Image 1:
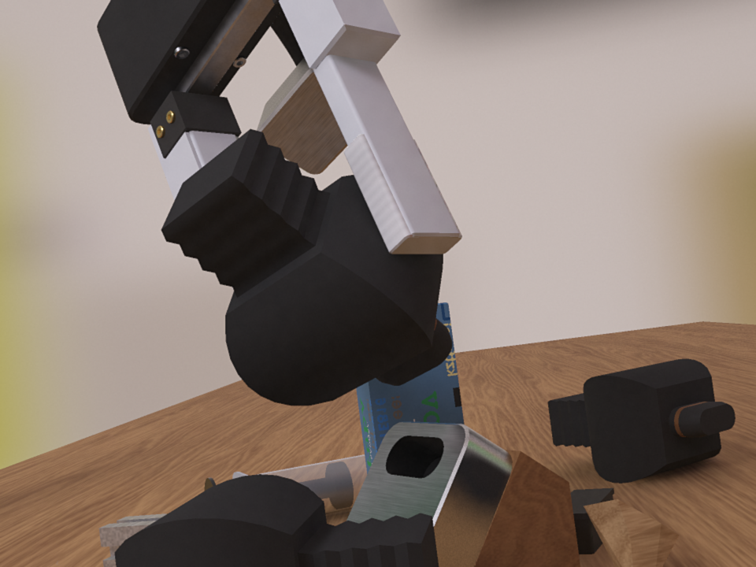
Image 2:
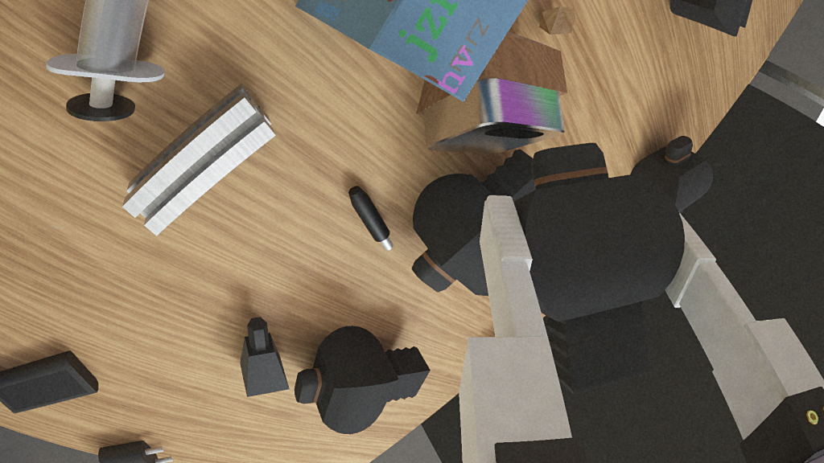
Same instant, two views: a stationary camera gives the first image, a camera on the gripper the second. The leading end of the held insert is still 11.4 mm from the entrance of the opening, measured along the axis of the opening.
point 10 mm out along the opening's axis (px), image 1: (388, 441)
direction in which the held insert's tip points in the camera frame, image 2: [-0.17, -0.98, 0.05]
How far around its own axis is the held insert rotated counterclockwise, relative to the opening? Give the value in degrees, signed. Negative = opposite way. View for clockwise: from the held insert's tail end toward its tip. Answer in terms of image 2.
29.0
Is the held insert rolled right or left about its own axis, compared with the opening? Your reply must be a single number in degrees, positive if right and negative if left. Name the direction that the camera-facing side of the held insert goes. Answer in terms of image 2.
-29.0
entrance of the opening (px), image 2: (515, 133)
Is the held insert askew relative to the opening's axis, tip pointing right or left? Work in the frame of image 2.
left
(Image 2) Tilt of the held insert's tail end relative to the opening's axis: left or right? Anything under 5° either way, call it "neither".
right
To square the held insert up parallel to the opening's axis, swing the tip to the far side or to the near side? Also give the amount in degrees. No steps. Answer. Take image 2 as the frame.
near side, 0.8°
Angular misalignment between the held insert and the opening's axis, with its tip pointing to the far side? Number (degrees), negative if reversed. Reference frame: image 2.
0.8
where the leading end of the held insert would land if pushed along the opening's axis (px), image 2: (562, 119)
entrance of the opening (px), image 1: (413, 456)
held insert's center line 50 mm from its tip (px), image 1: (305, 263)
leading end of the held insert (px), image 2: (565, 148)
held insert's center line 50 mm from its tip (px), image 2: (589, 281)
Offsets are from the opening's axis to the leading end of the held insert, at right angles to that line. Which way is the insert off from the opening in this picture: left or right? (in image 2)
right
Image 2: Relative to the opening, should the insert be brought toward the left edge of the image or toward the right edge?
It should be brought toward the left edge.
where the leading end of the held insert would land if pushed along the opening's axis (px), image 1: (448, 379)
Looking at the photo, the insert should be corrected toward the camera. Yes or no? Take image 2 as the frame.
No
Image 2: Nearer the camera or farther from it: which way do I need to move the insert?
Farther from it.
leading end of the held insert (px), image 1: (421, 362)
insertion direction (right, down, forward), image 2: [-0.07, -1.00, 0.00]
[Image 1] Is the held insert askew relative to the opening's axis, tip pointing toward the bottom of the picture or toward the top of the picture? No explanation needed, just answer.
down
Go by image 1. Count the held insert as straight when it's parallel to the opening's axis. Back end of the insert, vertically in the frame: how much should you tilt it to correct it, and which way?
6.0°, down
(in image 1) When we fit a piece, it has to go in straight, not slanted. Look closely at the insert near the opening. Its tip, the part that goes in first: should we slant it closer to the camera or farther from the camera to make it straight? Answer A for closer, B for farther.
A
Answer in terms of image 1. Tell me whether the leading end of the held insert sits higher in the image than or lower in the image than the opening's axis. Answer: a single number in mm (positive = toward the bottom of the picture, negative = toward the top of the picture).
-25.5
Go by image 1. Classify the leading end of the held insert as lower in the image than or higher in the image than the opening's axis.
higher
